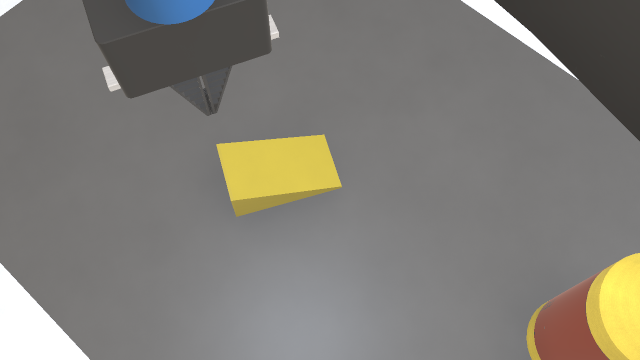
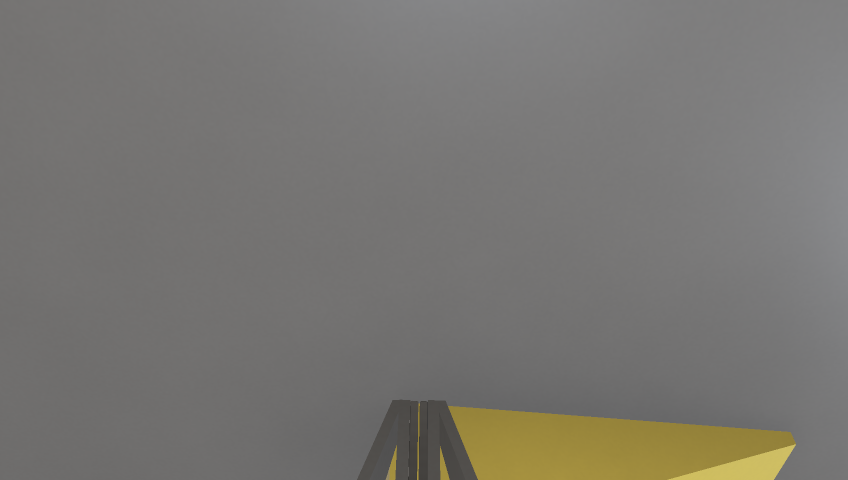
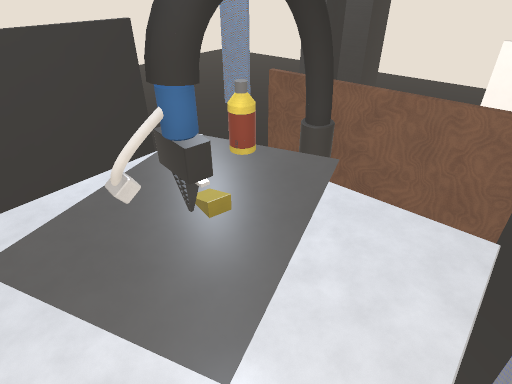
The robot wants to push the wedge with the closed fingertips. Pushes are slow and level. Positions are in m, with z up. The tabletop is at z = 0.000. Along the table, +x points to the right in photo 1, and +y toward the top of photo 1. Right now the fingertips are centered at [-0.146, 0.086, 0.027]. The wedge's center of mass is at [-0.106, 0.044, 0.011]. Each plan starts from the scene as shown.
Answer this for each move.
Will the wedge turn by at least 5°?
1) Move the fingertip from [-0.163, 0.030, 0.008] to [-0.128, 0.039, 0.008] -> No
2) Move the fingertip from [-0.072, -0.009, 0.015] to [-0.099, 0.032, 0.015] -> No
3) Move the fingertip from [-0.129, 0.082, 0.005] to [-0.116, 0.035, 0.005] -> Yes
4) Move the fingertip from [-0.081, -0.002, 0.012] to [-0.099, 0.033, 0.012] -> No
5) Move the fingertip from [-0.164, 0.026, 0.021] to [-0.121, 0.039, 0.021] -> No
